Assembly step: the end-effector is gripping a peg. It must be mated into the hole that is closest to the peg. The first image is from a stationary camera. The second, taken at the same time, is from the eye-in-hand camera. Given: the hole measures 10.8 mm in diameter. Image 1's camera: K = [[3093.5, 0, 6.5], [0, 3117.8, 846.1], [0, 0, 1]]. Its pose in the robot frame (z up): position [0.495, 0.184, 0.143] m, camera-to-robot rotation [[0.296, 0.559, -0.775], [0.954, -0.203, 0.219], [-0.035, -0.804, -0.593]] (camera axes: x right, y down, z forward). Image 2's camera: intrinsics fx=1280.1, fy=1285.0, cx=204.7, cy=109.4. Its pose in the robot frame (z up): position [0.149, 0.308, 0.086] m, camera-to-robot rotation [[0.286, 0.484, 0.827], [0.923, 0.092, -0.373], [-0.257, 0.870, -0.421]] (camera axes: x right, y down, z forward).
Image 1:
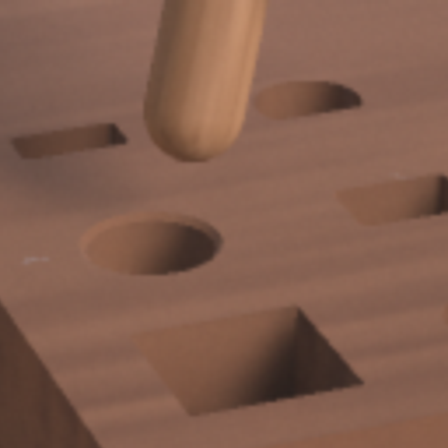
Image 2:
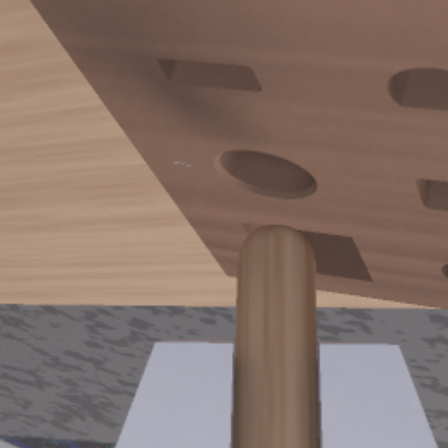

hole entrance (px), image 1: [151, 242]
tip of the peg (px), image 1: [184, 160]
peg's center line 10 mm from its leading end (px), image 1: [208, 36]
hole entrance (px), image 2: [265, 175]
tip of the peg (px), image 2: [276, 231]
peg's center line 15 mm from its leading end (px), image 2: [276, 355]
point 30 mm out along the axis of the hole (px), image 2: [195, 440]
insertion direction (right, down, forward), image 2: [0.26, -0.87, 0.42]
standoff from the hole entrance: 6.6 mm
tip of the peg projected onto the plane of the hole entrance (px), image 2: [290, 176]
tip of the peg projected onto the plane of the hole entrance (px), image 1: [184, 235]
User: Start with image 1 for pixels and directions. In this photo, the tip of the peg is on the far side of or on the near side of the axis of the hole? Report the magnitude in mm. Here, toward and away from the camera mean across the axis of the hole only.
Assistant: far side, 1.3 mm
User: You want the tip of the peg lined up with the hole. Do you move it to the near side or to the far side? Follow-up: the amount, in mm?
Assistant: near side, 1.3 mm
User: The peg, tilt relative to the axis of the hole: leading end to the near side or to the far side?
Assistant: near side
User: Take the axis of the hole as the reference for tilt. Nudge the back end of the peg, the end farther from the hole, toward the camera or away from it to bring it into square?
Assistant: Toward the camera
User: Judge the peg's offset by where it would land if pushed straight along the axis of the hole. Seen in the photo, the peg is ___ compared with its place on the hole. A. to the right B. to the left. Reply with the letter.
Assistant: A
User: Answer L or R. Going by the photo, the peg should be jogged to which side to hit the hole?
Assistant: L
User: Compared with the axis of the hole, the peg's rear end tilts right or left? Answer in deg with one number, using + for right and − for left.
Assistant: 12
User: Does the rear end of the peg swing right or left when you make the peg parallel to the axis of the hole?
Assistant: left
